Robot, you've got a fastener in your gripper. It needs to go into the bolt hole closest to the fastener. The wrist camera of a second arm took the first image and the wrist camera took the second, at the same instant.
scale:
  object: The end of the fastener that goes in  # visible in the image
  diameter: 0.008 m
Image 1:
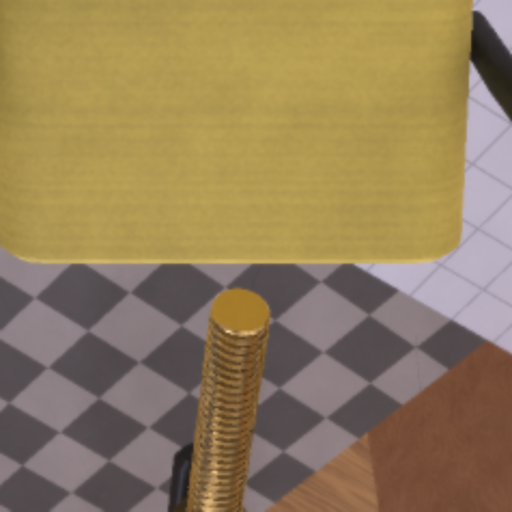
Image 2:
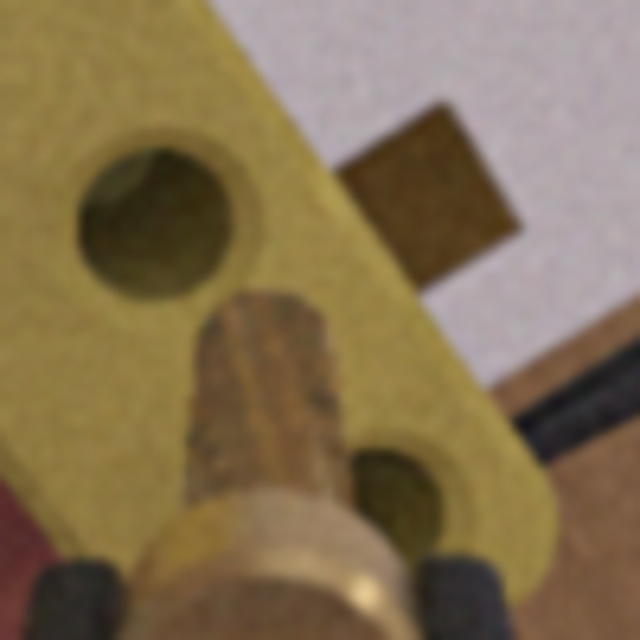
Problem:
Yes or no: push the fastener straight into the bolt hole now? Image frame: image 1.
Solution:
No. Swing the fastener's tail end 6 deg right and 10 deg toward the camera, pivoting on its tip. Shift the fastener 5.8 mm left and 0.7 mm away from the camera. Then slide it straight in.
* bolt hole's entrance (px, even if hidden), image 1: (195, 224)
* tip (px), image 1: (240, 309)
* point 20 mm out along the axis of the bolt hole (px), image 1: (196, 365)
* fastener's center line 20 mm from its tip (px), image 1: (225, 424)
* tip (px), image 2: (265, 355)
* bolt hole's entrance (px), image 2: (159, 231)
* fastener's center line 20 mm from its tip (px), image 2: (266, 473)
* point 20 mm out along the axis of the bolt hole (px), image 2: (225, 318)
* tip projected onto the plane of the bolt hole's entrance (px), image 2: (225, 303)
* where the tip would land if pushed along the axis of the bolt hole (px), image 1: (240, 227)

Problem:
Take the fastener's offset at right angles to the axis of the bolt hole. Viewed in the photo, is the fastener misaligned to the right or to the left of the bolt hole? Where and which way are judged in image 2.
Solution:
Right

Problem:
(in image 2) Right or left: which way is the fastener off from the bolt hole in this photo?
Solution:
It's off to the right.

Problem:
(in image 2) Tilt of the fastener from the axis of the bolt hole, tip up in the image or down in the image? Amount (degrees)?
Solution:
1 deg up
